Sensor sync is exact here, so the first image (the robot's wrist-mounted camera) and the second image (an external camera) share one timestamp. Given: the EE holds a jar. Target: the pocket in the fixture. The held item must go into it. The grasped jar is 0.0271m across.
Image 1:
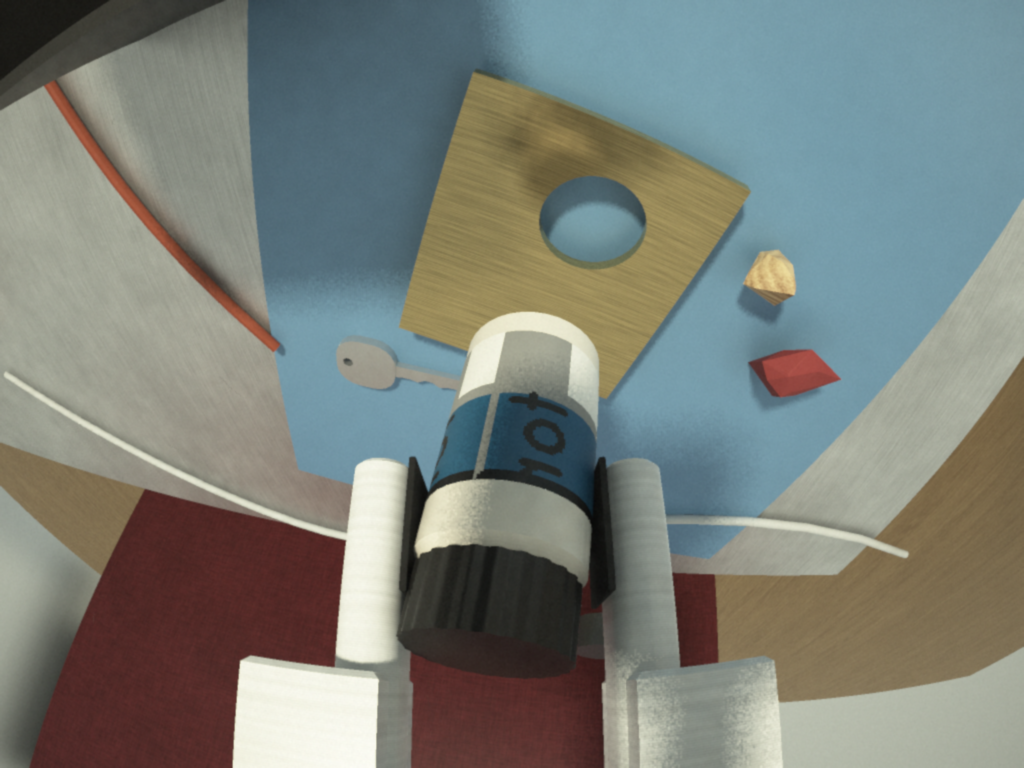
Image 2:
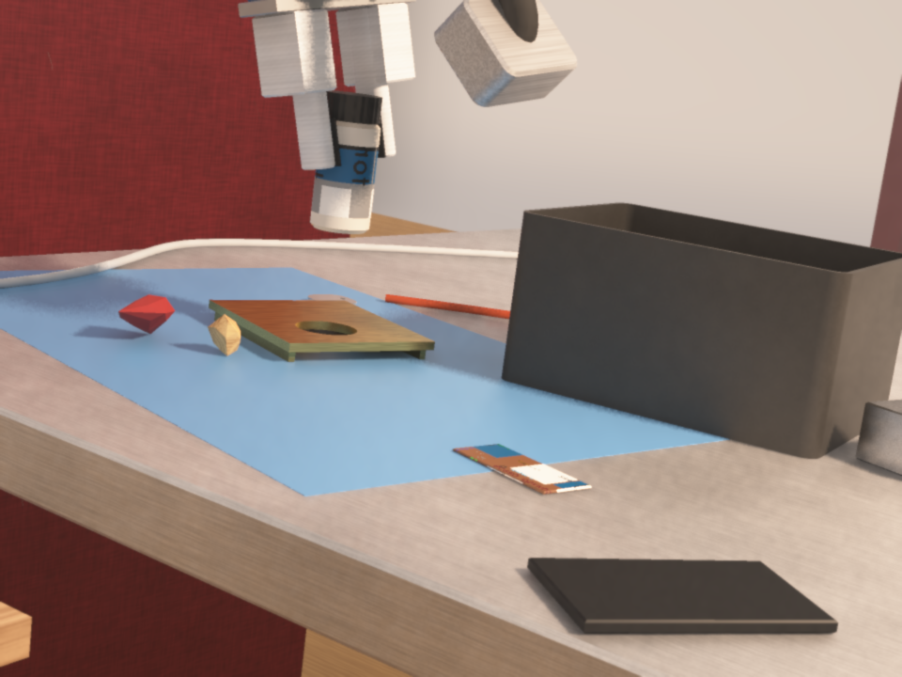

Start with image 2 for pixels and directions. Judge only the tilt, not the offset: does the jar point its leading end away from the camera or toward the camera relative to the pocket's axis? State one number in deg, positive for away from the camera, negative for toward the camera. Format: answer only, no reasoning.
0

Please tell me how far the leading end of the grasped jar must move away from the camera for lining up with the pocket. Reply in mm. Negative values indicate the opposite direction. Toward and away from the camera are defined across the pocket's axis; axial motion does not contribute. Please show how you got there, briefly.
Image 2: leading end at [339, 229], pocket at [326, 327]
Image 1: leading end at [534, 357], pocket at [592, 225]
Let g be the gap along the axis, d the offset away from image 2's camera, and s the offset to the right in image 2
s ≈ 1.0 mm
In image 2 it looks 45.4 mm out along the axis: 0.98 g + 0.21 d = 45.4
In image 1 it looks -11.1 mm across the axis (right is positive): -0.79 d - 0.62 s = -11.1
Solving: g = 43.5 mm, d = 13.3 mm
Final answer: -13.3

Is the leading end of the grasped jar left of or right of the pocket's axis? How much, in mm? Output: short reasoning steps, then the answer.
Leading end at [339, 229], pocket at [326, 327]
Gap along the axis ≈ 43.6 mm
Pushed straight in, it lands at [329, 322]
Its miss has a component of 2.1 px right
Scale that way ≈ 2.19 px/mm
Offset = 2.1 / 2.19 = 1.0 mm
Final answer: 1.0 mm right
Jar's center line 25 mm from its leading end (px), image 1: [518, 453]
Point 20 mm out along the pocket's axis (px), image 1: [591, 266]
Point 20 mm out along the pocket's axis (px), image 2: [331, 284]
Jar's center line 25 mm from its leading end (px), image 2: [345, 175]
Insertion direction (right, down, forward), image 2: [-0.12, 0.97, 0.20]
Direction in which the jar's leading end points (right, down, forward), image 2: [-0.12, 0.97, 0.20]
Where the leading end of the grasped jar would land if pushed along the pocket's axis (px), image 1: [550, 247]
